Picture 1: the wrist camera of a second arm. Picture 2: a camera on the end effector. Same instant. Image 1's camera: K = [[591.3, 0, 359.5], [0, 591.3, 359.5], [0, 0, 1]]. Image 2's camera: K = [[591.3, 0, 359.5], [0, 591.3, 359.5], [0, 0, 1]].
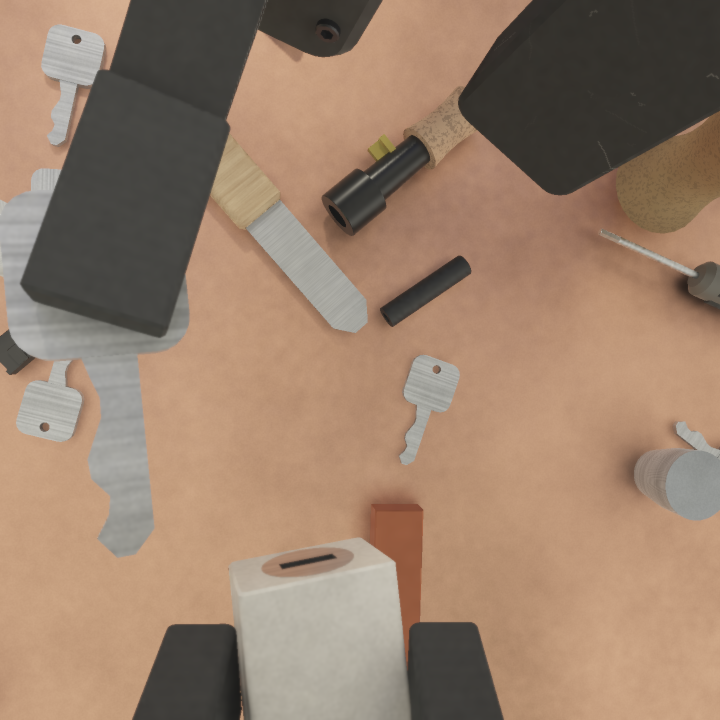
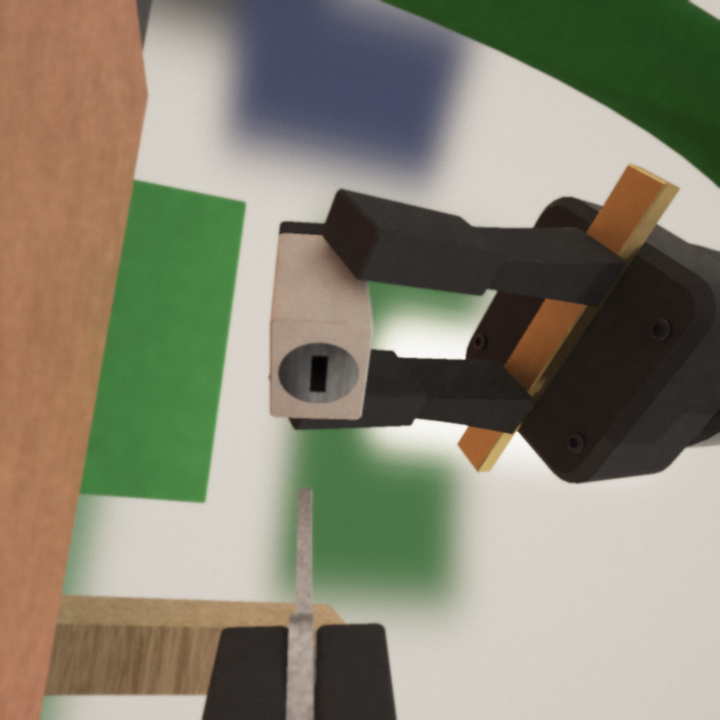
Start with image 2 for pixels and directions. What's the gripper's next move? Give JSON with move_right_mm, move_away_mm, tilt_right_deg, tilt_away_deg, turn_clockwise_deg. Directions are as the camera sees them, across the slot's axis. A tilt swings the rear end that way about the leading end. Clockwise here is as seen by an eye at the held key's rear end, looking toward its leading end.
{"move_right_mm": 2.3, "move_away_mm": -24.7, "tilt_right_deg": 0, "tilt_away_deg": 0, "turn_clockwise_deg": 4}
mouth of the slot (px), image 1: [308, 561]
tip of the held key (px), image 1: [126, 554]
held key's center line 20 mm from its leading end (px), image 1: [112, 409]
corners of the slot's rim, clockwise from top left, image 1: [278, 564], [332, 553], [337, 558], [282, 569]
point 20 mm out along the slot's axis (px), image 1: [293, 426]
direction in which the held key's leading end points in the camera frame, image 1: [0.11, 0.99, -0.03]
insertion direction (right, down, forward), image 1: [0.11, 0.99, -0.04]
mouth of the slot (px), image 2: [318, 374]
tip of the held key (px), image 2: [305, 491]
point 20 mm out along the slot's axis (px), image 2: [319, 465]
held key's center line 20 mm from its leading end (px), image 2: [304, 591]
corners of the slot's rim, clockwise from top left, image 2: [311, 355], [328, 355], [325, 392], [309, 391]
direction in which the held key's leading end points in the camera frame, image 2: [-0.06, -0.64, 0.76]
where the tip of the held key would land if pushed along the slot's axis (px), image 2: [305, 468]
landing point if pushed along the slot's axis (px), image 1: [130, 594]
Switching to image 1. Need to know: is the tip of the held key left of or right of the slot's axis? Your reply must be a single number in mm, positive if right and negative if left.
-24.8
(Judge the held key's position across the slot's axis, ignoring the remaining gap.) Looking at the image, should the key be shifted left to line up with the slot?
No
